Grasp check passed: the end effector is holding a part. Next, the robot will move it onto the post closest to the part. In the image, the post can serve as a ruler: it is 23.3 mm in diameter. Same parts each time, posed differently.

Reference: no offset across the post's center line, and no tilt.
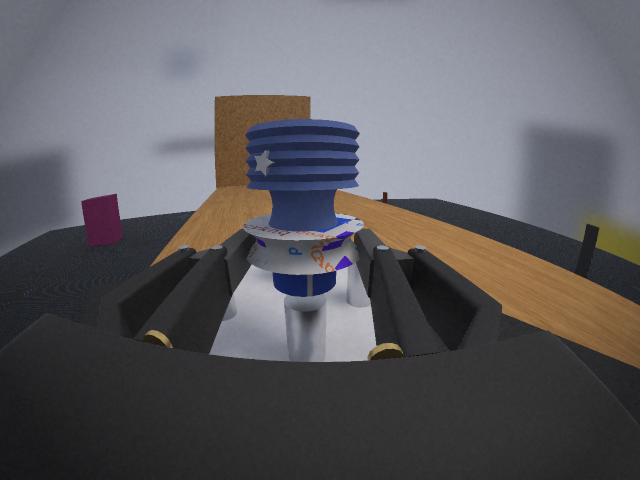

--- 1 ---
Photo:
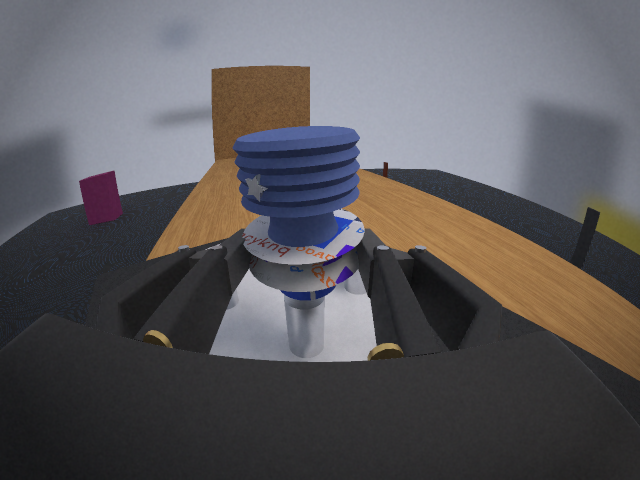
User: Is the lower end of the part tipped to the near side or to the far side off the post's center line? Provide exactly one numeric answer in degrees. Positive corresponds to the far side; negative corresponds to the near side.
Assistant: +6.1

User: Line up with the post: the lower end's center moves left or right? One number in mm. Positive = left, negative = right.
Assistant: +2
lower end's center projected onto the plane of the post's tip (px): x=308, y=296

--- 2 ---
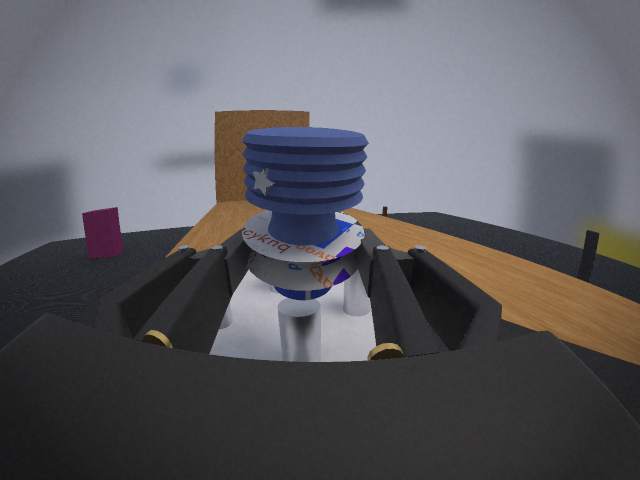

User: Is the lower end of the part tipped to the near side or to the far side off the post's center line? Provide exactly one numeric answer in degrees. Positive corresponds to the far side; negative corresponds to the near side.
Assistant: +15.9

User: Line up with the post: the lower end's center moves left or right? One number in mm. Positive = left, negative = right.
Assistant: +3
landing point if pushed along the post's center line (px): x=303, y=300

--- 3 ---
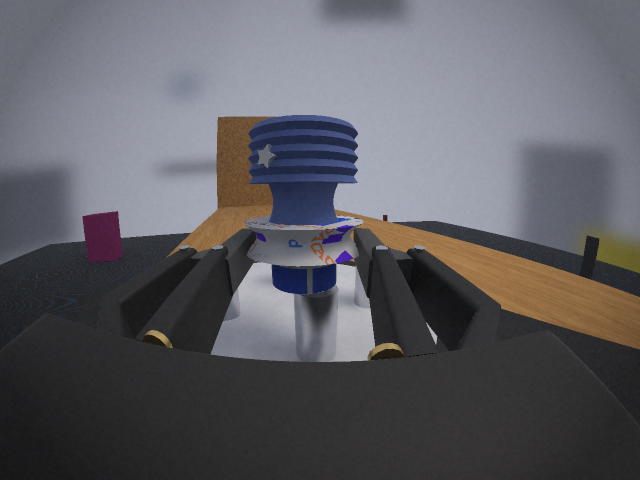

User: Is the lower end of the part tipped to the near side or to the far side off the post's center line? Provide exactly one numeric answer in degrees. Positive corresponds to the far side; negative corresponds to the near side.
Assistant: 0.0

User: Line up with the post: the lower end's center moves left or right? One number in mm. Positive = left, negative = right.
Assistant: -6
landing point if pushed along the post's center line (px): x=304, y=287
